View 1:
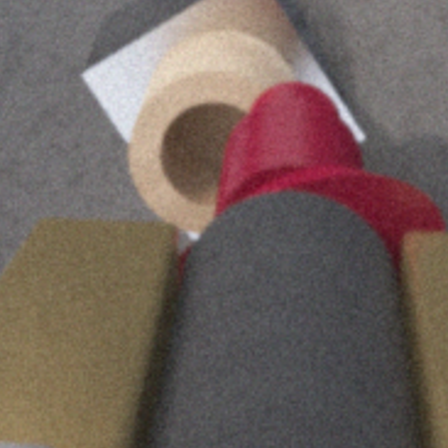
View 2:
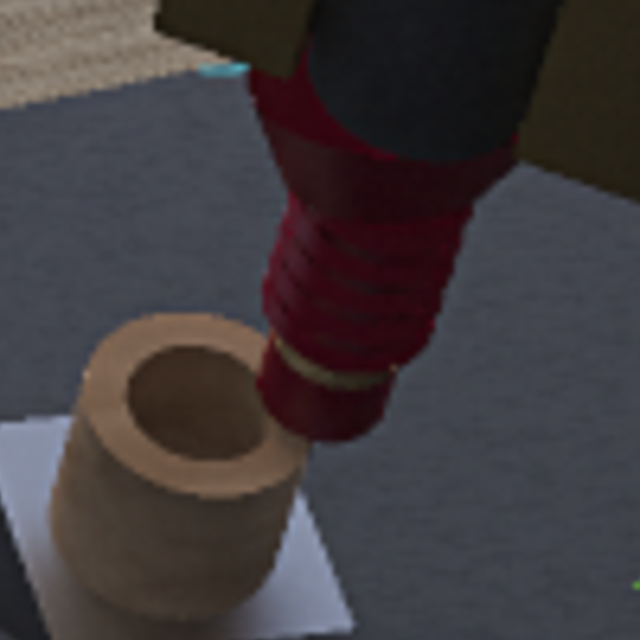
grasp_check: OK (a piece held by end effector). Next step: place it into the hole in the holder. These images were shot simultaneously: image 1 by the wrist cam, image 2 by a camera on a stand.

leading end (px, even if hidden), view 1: [294, 126]
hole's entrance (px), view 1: [214, 154]
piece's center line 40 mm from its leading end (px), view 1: [287, 350]
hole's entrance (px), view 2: [200, 403]
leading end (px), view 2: [320, 395]
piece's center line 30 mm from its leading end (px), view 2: [412, 102]
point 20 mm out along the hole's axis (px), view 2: [258, 210]
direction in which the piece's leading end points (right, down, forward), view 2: [-0.23, 0.67, 0.71]
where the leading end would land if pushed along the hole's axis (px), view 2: [317, 404]
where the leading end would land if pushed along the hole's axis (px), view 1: [294, 122]
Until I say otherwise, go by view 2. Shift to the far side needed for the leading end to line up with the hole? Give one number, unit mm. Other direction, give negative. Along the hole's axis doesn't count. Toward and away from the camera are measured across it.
-3.0
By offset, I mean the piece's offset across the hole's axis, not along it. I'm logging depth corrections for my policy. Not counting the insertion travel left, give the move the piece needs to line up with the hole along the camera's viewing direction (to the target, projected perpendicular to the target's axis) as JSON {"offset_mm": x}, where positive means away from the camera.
{"offset_mm": -3.0}
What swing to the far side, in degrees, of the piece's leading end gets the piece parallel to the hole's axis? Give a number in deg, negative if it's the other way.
0
